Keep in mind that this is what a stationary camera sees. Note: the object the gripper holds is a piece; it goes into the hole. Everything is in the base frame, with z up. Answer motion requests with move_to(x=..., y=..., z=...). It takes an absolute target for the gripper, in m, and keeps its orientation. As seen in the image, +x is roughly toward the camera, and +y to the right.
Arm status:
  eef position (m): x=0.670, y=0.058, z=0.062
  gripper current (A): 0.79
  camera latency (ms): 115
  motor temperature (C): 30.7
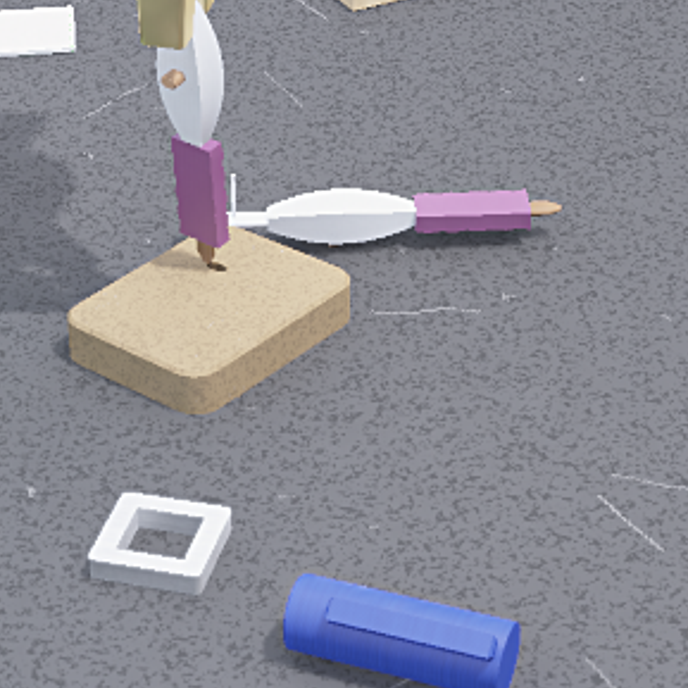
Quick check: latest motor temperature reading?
30.7 C
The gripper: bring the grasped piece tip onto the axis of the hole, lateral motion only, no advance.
move_to(x=0.672, y=0.060, z=0.062)
